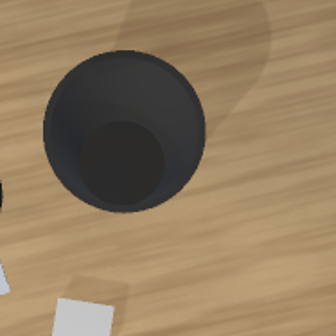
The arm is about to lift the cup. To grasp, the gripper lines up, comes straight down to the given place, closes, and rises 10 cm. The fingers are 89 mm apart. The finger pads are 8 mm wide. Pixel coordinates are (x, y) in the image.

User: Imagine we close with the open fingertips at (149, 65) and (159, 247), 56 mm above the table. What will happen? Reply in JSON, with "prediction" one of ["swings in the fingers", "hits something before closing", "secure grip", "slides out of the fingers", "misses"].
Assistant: {"prediction": "secure grip"}
